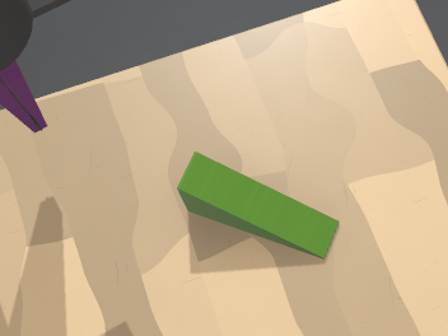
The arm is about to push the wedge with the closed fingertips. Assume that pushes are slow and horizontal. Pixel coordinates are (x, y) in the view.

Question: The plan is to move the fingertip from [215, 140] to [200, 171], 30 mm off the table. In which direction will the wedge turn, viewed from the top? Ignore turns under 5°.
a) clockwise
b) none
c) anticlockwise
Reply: c
